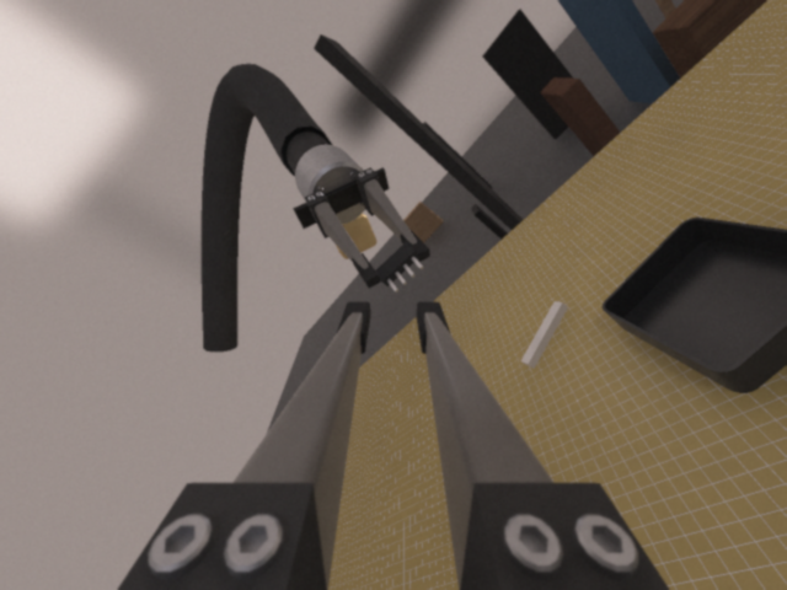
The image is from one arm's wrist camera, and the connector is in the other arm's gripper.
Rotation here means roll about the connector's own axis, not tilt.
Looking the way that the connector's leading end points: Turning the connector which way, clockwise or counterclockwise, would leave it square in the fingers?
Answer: counterclockwise
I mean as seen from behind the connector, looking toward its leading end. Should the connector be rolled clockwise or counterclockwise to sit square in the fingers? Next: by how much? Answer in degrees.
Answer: counterclockwise, 23°
